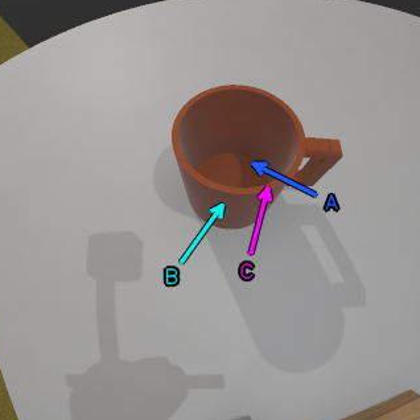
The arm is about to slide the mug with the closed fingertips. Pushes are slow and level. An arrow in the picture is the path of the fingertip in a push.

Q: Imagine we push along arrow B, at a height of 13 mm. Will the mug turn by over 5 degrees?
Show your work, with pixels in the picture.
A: The push goes from [181, 261] to [222, 205].
In the picture, it goes mostly up.
The center of mass is at [242, 169]. Projected to the push's height, it's at [239, 182].
The push's line passes through the center of mass.
Pushing up, through the center of mass, slides it with almost no turn.
Answer: No
